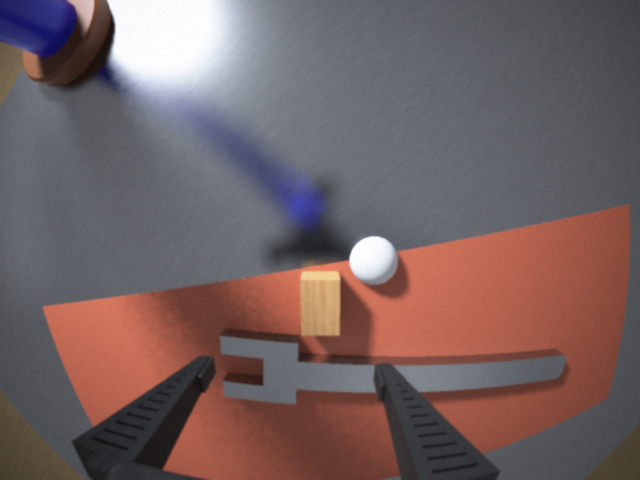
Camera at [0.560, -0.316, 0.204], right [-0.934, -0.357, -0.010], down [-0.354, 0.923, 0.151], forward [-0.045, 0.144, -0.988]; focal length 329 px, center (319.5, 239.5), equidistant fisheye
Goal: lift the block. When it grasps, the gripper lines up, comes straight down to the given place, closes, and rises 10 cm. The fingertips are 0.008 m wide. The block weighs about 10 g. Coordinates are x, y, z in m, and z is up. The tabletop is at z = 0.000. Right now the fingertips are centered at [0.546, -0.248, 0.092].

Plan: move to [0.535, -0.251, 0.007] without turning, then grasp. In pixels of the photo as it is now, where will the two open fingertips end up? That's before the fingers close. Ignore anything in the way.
[274, 300] and [373, 302]

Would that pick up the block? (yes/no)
yes

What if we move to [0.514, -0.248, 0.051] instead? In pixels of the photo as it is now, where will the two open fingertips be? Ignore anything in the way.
[297, 347] and [417, 347]

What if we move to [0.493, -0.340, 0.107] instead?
[451, 193] and [592, 206]

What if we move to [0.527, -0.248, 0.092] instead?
[258, 382] and [414, 383]

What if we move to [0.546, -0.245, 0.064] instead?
[231, 340] and [363, 345]

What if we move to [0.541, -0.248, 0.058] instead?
[245, 335] and [373, 338]

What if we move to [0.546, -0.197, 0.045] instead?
[219, 391] and [325, 399]

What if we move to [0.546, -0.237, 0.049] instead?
[234, 341] and [353, 346]

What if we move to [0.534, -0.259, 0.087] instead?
[254, 348] and [411, 350]
